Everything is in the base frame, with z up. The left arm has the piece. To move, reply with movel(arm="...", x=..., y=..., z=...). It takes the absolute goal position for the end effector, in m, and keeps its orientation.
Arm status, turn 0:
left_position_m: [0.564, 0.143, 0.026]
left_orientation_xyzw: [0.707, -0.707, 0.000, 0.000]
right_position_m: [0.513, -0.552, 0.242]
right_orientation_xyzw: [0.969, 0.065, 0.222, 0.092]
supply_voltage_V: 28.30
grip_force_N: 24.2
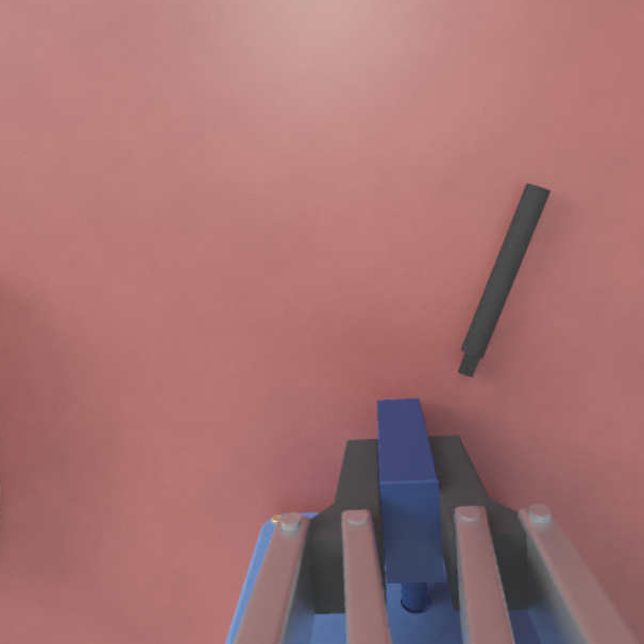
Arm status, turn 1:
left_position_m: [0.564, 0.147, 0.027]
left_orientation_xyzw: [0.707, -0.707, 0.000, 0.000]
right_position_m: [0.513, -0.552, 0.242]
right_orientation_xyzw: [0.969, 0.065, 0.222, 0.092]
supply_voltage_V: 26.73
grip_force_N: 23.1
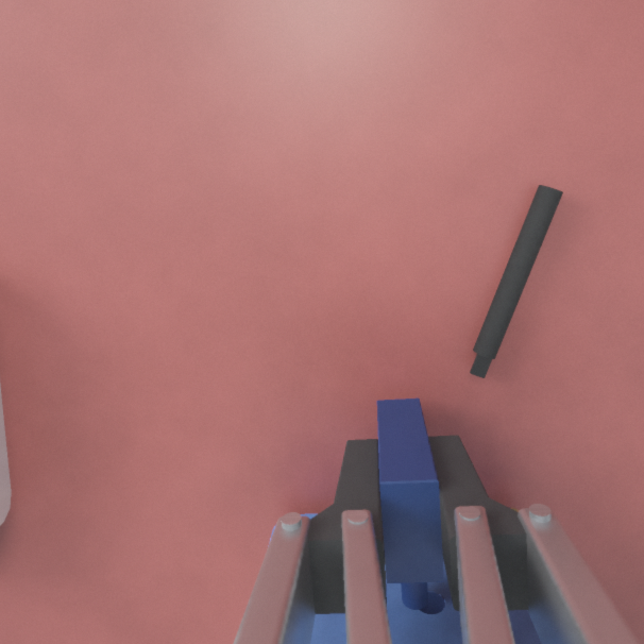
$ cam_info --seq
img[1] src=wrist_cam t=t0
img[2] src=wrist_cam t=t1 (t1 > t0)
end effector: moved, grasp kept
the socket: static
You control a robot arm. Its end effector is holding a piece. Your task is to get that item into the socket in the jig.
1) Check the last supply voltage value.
26.73 V
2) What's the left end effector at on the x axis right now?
0.564
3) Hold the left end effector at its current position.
movel(arm="left", x=0.564, y=0.147, z=0.027)
